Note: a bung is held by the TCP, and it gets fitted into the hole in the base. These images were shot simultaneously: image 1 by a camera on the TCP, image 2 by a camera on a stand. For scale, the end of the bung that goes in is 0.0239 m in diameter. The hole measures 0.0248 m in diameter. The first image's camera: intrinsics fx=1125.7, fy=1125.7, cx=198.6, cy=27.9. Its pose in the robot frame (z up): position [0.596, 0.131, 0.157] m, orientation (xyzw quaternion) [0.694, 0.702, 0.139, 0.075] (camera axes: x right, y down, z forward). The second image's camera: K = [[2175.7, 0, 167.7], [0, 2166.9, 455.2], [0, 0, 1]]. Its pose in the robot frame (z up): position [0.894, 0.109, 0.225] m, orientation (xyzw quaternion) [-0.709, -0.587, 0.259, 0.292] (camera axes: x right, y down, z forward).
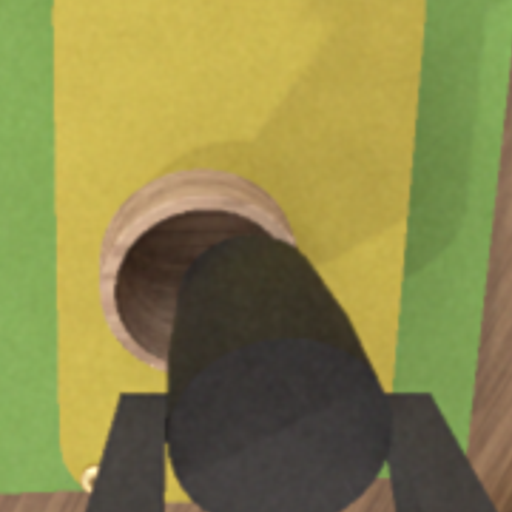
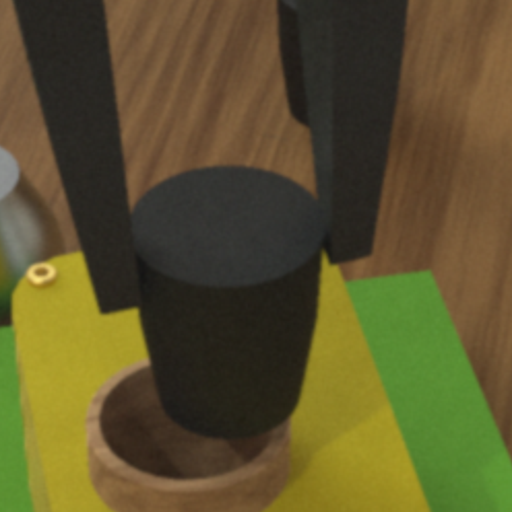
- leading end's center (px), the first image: (249, 299)
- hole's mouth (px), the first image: (203, 289)
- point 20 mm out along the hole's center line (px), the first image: (218, 375)
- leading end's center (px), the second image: (229, 390)
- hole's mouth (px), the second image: (188, 417)
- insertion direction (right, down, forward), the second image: [0.02, 0.72, 0.70]
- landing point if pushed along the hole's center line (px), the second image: (229, 409)
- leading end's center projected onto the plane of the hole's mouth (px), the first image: (246, 285)
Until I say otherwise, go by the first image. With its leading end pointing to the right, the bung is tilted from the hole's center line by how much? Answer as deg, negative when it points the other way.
1
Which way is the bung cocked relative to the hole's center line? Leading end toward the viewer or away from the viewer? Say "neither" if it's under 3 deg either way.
neither
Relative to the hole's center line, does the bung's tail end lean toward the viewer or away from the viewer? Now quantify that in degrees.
0 deg
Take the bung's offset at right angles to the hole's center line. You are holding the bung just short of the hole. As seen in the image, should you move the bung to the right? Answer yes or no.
No
